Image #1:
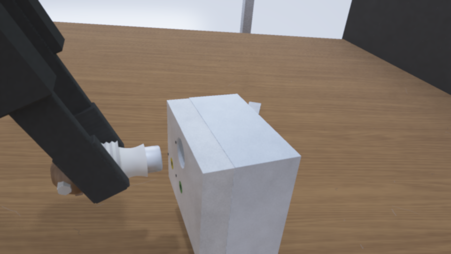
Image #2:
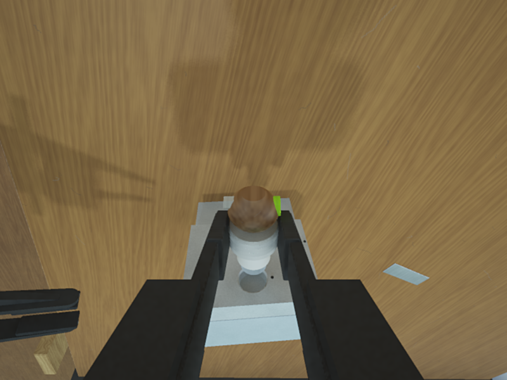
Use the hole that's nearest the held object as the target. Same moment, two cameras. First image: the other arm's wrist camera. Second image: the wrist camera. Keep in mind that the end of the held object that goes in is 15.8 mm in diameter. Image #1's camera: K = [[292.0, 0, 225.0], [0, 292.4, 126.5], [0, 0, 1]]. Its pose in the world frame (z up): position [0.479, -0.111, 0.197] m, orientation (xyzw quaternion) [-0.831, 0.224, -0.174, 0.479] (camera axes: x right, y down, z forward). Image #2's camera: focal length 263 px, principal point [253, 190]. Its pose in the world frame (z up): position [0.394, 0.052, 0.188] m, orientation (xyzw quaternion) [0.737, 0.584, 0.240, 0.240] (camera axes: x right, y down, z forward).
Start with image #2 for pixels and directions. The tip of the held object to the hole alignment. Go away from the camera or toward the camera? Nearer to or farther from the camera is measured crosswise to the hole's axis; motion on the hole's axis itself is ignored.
Toward
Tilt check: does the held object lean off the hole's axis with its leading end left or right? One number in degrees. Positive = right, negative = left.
0
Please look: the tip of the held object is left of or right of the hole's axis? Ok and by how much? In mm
Right, 0.6 mm
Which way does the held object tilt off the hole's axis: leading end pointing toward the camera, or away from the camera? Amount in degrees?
0°
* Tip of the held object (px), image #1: [160, 158]
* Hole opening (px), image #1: [180, 152]
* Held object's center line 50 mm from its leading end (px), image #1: [68, 171]
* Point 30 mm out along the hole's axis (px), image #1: [130, 160]
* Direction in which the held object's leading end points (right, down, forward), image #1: [0.93, -0.11, 0.35]
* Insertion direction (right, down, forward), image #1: [0.93, -0.11, 0.35]
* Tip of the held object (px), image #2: [253, 264]
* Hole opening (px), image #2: [252, 278]
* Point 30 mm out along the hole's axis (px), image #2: [252, 249]
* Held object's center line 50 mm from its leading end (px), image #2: [253, 204]
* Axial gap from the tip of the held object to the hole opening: 12.6 mm
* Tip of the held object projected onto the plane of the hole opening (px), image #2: [253, 275]
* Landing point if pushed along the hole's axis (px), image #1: [180, 154]
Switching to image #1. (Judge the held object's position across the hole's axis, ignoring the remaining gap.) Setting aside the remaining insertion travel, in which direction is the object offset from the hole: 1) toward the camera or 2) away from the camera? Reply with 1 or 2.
2
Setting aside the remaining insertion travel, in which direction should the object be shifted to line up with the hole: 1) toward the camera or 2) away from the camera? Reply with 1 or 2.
1
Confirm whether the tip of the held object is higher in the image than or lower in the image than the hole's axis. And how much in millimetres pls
Lower, 1.3 mm
